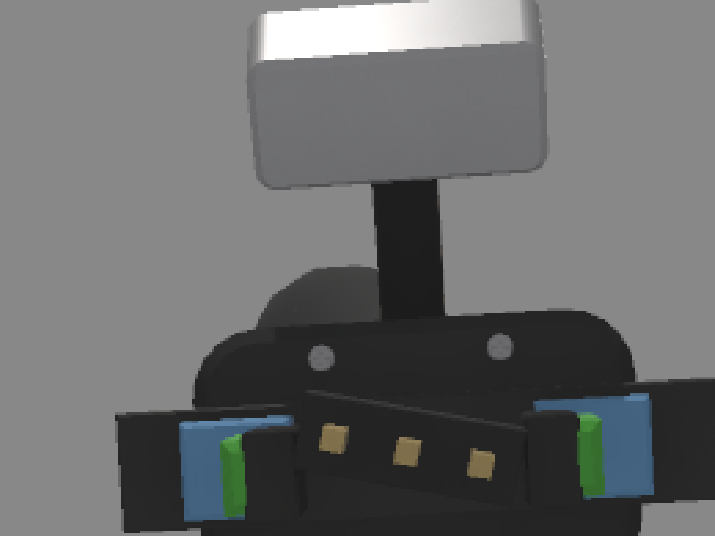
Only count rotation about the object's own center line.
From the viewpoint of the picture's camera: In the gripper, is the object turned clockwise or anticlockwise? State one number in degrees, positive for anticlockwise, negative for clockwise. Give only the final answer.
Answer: -13
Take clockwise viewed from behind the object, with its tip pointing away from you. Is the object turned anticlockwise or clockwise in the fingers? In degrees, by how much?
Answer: anticlockwise, 13°
